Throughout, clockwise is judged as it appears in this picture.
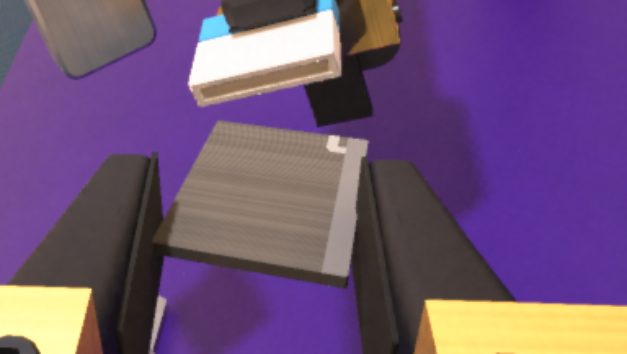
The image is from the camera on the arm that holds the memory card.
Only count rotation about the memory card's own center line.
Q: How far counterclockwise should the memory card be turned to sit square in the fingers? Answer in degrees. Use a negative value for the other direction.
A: +1
